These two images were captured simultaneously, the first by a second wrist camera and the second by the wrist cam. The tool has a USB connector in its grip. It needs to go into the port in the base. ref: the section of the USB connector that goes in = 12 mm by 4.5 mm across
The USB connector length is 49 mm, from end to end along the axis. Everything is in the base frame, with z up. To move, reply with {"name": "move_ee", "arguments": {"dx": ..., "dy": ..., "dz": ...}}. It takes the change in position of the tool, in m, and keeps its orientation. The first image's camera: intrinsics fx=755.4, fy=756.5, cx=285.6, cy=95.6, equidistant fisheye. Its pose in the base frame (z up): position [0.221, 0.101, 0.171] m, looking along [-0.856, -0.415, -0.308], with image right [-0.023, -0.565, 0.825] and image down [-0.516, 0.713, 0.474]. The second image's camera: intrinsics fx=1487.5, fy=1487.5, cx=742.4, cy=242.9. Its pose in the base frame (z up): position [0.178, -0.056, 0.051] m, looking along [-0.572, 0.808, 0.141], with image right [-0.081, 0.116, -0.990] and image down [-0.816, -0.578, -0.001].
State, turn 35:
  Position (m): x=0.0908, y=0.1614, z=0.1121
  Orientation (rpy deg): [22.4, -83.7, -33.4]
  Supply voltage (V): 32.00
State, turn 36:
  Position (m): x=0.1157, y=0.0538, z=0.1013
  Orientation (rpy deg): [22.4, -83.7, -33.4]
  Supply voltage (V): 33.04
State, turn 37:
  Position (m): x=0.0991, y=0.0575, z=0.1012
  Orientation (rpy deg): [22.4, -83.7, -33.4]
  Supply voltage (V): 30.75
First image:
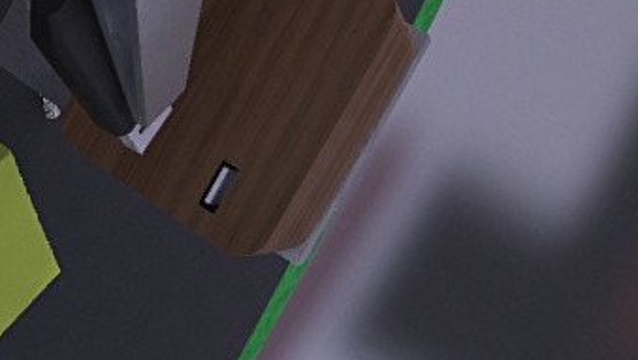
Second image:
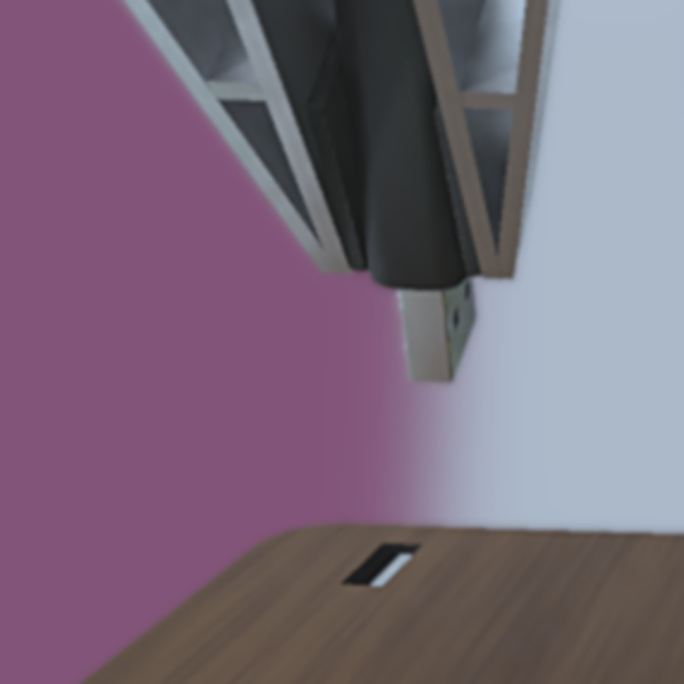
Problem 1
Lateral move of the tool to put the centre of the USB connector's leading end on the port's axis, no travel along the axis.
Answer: {"name": "move_ee", "arguments": {"dx": -0.0029, "dy": 0.0061, "dz": 0.0109}}
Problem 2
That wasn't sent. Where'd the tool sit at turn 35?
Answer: x=0.0908, y=0.1614, z=0.1121
